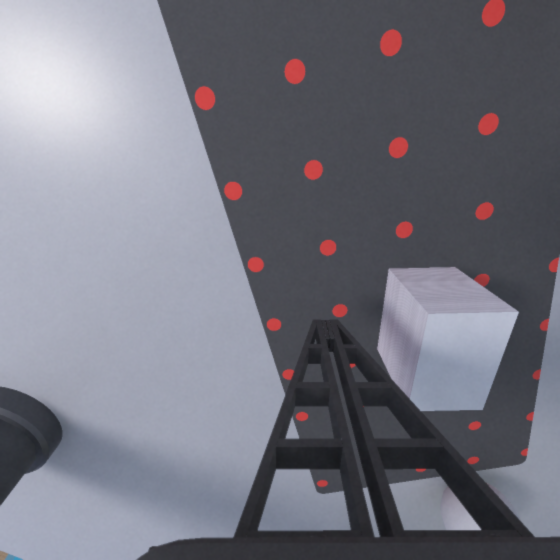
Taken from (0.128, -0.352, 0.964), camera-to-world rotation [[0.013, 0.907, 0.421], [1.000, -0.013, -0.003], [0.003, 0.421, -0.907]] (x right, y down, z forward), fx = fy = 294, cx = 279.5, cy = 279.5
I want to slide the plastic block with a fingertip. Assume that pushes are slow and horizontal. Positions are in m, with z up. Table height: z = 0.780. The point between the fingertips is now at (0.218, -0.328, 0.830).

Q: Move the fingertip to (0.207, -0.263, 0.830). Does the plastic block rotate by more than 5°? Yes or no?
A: Yes
